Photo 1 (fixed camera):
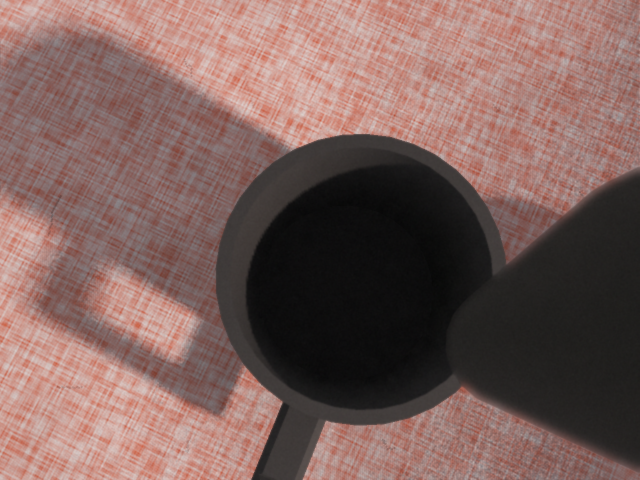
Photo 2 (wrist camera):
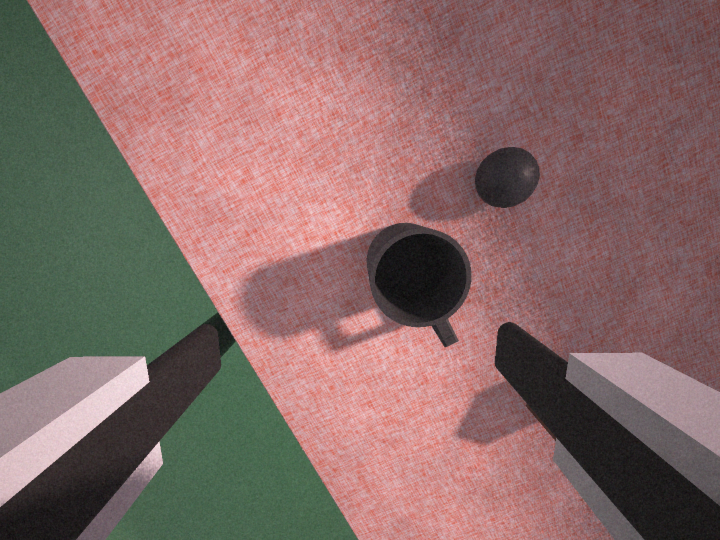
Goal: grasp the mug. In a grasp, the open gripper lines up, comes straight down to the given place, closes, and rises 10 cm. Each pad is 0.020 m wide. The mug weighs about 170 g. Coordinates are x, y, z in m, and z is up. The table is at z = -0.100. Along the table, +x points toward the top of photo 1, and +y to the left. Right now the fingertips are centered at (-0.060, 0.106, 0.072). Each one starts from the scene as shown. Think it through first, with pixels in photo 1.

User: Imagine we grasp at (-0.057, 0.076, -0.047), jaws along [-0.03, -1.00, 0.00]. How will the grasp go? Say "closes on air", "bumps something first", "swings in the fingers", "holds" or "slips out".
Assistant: Open fingertips: (182, 151) and (533, 162)
Their height above the table: 0.053 m
Way in: clear.
The fingers overlap it by 0.022 m from their tips.
They meet a corner or a slope.
That's too steep for friction to hold.
Answer: slips out

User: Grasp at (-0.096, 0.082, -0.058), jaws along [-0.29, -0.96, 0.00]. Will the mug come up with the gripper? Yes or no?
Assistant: Open fingertips: (175, 244) and (502, 344)
Their height above the table: 0.042 m
Way in: clear.
The fingers overlap it by 0.033 m from their tips.
Width at the pads: 0.069 m
Once gripped, the pads press on it head-on.
Weight: about 170 g
Center of mass: (343, 304), 0.003 m horizontally from the middle of where it's gripped
The pads can hold that.
Answer: Yes
